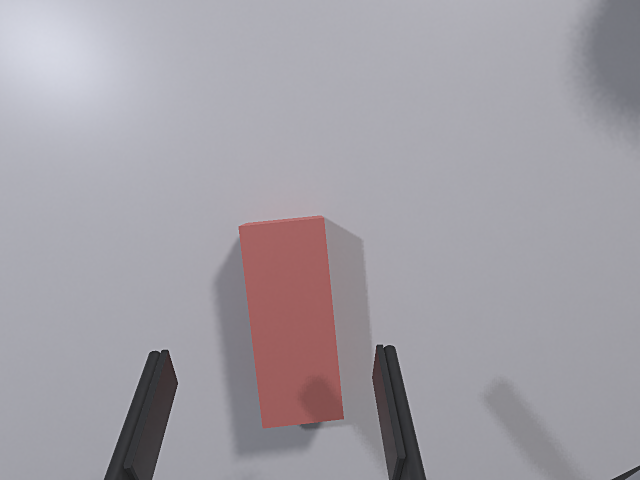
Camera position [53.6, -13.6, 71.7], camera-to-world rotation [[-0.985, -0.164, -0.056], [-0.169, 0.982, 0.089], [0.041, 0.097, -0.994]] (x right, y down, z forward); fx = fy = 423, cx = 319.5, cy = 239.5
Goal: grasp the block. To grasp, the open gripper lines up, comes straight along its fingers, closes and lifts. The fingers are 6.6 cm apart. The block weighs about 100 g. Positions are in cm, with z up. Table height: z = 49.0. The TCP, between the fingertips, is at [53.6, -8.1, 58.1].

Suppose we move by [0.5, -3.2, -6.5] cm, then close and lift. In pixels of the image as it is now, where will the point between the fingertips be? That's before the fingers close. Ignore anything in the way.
[283, 245]

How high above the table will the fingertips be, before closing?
2.6 cm

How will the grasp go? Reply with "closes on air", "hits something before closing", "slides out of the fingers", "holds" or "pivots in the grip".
holds
